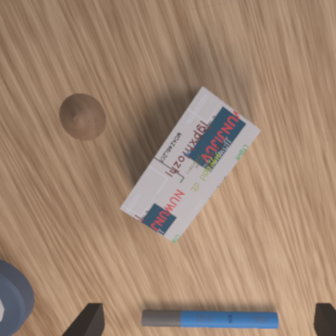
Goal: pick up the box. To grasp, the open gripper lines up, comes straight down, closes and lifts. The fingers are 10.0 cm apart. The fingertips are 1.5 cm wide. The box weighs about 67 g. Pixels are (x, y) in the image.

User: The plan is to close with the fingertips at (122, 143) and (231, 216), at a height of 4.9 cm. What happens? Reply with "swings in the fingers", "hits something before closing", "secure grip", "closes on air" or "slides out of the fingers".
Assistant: closes on air
